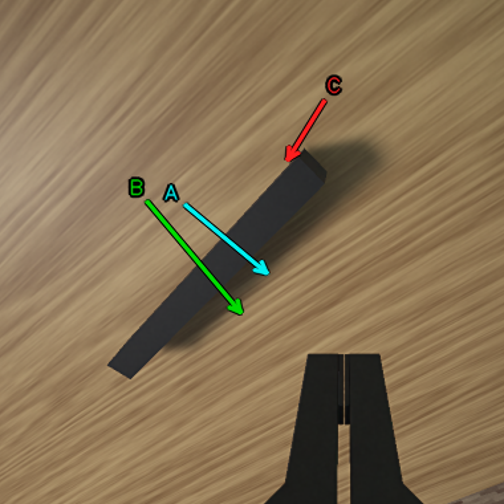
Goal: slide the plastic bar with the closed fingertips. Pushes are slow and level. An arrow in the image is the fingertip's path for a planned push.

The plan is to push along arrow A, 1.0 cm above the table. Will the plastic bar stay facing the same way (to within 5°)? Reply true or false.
false
